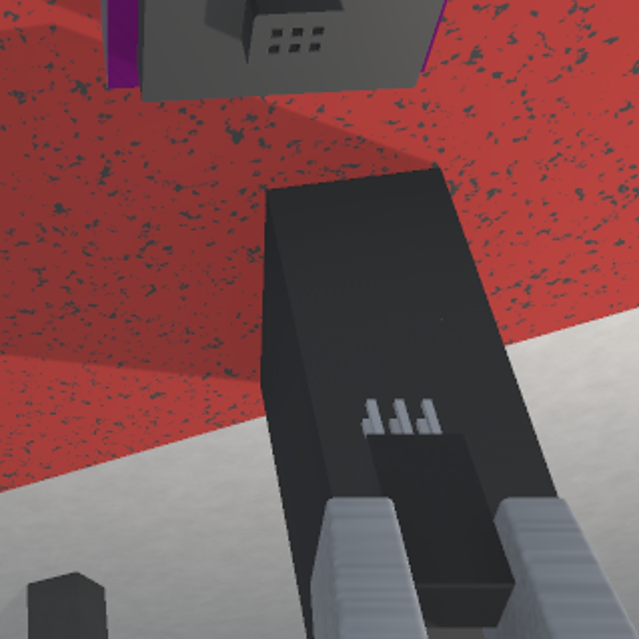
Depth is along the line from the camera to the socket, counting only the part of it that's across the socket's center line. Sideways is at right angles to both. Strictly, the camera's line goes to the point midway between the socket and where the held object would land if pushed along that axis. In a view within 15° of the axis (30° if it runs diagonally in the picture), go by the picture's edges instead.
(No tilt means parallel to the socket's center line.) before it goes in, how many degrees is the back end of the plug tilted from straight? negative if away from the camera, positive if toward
+16°
